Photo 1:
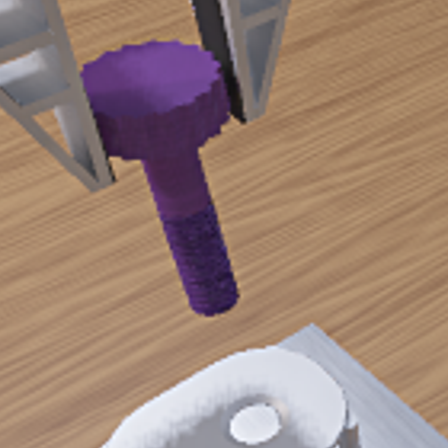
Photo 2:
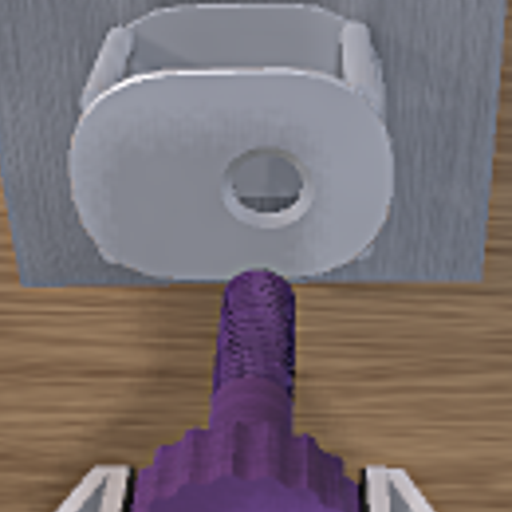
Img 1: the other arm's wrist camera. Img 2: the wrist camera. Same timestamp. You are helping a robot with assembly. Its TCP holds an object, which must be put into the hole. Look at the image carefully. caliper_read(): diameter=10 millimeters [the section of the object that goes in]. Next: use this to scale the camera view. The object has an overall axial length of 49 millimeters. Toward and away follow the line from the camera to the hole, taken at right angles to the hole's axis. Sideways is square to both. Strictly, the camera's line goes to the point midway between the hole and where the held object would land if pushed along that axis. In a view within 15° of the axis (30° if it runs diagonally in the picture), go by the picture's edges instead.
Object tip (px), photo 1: (214, 300)
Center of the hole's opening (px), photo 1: (255, 420)
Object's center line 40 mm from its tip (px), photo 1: (159, 123)
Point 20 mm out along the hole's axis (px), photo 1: (238, 358)
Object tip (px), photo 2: (258, 298)
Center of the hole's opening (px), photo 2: (267, 188)
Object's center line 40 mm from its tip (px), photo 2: (247, 504)
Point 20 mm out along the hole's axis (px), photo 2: (263, 256)
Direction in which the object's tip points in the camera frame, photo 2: [-0.04, -0.58, 0.81]
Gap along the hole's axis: 34.8 mm
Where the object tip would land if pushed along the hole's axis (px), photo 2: (266, 172)
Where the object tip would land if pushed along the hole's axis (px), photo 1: (247, 413)
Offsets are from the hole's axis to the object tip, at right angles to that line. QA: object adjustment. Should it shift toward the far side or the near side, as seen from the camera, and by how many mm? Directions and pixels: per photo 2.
Far side, 2.9 mm
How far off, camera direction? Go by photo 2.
2.9 mm too close to the camera.
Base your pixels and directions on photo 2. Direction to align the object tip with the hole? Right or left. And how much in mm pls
Right, 0.4 mm
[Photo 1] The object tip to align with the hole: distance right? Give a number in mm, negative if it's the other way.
1.3
